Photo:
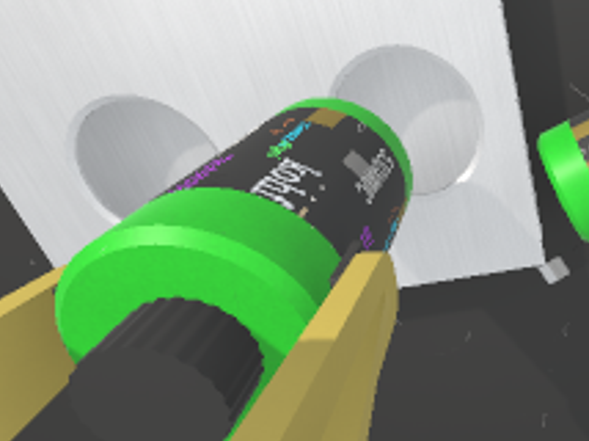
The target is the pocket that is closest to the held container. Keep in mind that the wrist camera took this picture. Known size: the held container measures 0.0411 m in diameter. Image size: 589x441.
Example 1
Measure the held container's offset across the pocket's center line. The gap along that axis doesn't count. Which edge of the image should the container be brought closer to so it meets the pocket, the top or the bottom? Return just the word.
top
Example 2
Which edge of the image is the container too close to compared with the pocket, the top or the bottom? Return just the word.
bottom
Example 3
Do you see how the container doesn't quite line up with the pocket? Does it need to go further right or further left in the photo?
It needs to go further right.
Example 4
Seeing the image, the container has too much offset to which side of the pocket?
The left
